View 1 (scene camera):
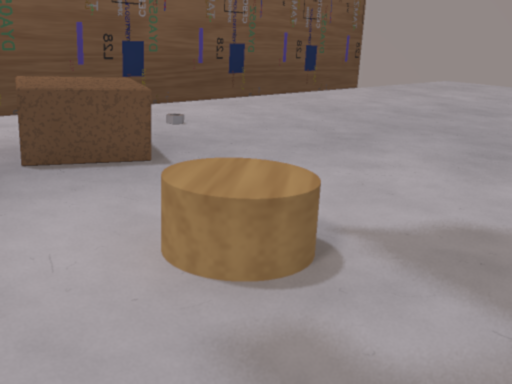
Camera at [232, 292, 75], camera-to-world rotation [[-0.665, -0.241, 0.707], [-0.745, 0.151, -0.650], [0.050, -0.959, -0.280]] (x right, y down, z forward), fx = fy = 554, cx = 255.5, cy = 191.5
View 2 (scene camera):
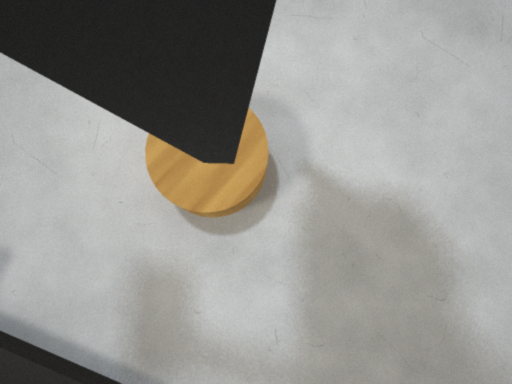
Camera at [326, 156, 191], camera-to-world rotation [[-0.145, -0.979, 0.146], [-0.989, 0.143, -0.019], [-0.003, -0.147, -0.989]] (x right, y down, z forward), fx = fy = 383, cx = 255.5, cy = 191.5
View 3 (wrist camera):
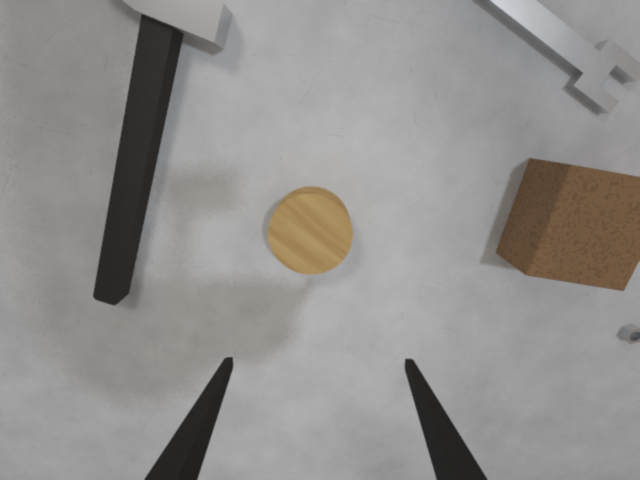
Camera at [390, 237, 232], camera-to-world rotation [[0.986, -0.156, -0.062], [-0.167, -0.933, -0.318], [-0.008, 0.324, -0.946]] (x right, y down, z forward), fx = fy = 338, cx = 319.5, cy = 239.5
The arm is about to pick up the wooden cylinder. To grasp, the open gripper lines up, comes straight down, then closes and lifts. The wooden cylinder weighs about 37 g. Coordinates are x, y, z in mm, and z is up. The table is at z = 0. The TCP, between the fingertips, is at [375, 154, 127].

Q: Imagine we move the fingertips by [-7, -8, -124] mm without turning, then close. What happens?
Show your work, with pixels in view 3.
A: Open fingertips: [269, 258] and [357, 258]
Their height above the table: 4 mm
Way in: clear.
The fingers overlap it by 23 mm from their tips.
They meet a corner or a slope.
That's too steep for friction to hold.
Answer: It slips out as the fingers close.
